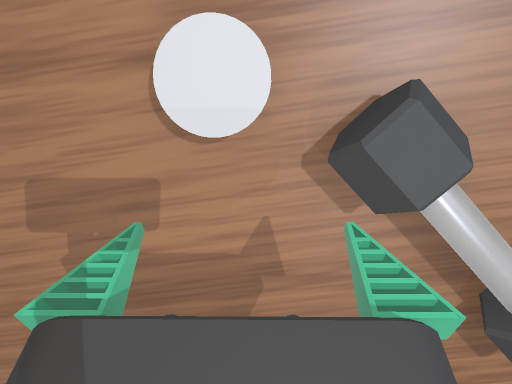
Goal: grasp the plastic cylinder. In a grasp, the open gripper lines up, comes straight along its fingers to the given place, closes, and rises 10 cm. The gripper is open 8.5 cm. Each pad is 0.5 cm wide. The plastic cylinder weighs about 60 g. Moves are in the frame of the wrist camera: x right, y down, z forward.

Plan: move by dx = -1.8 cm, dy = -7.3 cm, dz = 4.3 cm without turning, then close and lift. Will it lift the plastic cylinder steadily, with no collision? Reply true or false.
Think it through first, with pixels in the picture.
Open fingertips: (137, 87) and (291, 84)
Their height above the table: 1.9 cm
Way in: clear.
The fingers overlap it by 0.4 cm from their tips.
Width at the pads: 6.3 cm
Once gripped, the pads press on it head-on.
Weight: about 60 g
Center of mass: (214, 79)
The pads can hold that.
Answer: true

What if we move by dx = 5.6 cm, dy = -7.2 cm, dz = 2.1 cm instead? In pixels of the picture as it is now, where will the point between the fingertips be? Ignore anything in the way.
(360, 73)

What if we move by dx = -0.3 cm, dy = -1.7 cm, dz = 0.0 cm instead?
(235, 186)
